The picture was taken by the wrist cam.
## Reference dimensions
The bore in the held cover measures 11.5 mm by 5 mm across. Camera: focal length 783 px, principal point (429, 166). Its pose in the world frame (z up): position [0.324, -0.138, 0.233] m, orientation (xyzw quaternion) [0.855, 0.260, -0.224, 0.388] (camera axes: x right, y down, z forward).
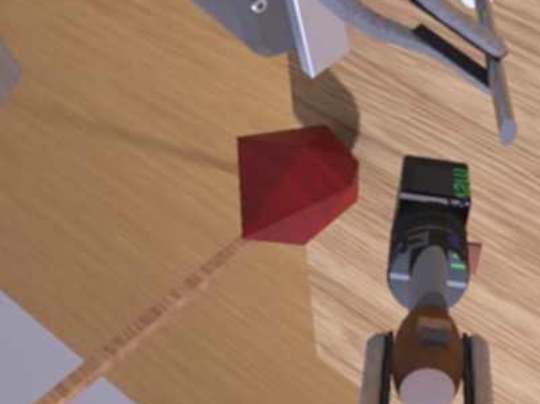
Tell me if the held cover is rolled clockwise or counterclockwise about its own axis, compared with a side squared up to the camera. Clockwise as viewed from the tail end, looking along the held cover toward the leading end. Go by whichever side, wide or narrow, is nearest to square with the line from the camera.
clockwise
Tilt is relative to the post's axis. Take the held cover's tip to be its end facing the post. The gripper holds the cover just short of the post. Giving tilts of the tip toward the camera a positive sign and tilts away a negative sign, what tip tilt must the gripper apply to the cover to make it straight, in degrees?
+29°
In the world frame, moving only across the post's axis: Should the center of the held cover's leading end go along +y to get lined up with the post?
yes
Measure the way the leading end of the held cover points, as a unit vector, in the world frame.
[-0.44, -0.43, -0.79]
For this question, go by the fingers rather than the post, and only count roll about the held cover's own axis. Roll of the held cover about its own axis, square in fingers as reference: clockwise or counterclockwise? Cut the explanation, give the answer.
clockwise
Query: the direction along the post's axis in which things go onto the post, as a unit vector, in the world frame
[-0.69, 0.00, -0.72]
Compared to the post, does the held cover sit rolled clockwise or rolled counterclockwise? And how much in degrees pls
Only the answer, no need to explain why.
12° clockwise
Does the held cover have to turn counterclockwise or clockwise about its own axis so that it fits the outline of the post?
counterclockwise
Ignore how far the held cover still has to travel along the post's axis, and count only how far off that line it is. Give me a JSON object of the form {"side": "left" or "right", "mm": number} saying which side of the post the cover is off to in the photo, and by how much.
{"side": "left", "mm": 20.1}
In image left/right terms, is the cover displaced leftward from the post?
Yes
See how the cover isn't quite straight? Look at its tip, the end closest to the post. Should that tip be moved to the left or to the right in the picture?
Left
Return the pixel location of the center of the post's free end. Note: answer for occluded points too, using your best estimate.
(508, 132)
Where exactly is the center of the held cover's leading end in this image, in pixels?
(429, 199)
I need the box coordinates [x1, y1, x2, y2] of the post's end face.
[499, 119, 517, 145]
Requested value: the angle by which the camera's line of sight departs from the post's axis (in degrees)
55
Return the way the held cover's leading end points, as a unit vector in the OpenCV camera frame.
[0.00, -0.46, 0.89]
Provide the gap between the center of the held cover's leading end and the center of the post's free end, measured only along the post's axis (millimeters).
15.8
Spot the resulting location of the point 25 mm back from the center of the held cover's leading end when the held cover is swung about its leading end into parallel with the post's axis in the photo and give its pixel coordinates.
(441, 303)
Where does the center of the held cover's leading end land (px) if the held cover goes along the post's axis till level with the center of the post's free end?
(421, 141)
